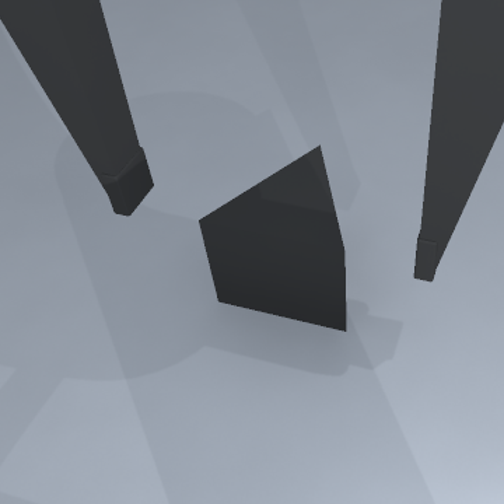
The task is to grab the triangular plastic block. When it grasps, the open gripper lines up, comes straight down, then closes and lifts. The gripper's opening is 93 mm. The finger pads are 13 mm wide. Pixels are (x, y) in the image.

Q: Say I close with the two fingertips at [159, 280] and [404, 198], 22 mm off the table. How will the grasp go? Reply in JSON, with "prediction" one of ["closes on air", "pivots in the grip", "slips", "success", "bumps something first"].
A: {"prediction": "success"}
